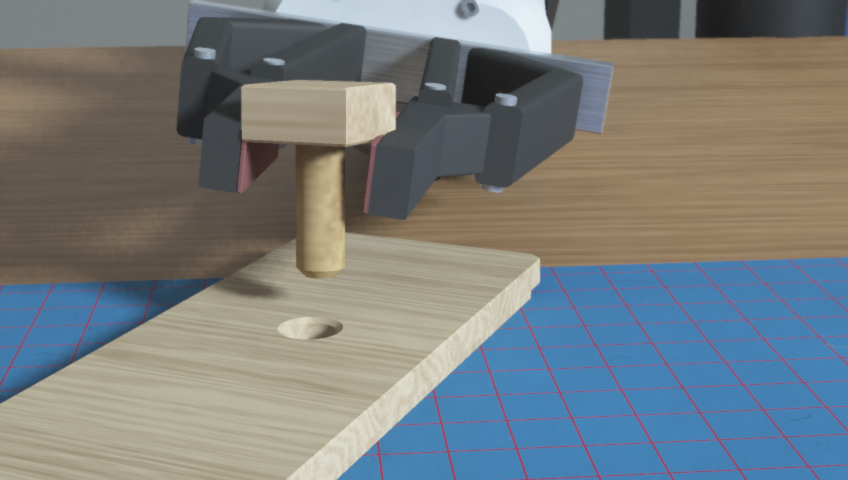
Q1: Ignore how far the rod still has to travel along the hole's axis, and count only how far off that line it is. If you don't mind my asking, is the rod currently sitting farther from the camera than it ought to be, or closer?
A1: farther
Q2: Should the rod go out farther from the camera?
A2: No
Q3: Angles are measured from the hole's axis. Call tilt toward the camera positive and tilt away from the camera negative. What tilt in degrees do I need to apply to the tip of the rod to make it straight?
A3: -7°
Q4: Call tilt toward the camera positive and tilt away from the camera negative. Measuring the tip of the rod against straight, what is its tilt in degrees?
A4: +7°
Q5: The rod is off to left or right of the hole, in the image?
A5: Right
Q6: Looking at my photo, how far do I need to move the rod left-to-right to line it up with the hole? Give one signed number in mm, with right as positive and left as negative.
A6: -2.2 mm
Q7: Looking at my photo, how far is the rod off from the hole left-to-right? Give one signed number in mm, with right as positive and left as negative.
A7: +2.2 mm
